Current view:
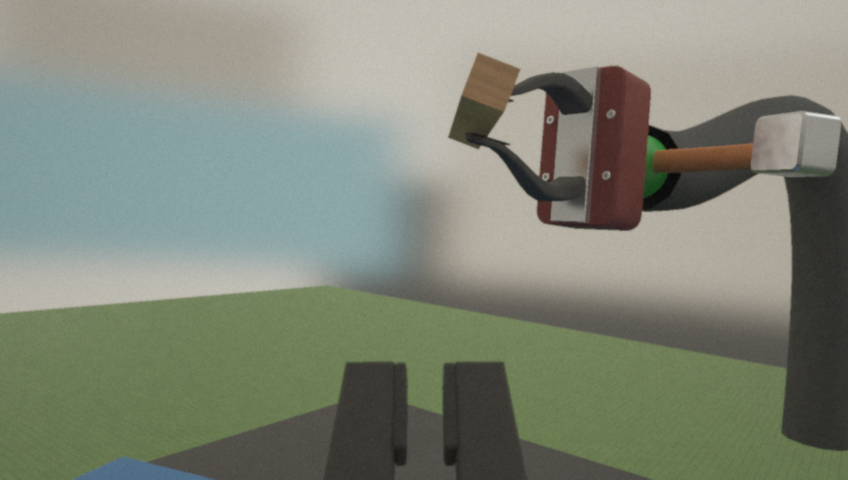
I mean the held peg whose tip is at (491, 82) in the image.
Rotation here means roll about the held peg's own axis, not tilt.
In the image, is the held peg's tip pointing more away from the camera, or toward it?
Toward

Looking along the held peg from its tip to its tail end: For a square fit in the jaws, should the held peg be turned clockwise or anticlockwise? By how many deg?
16° anticlockwise

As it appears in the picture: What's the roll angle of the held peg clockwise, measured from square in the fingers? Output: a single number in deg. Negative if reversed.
+16
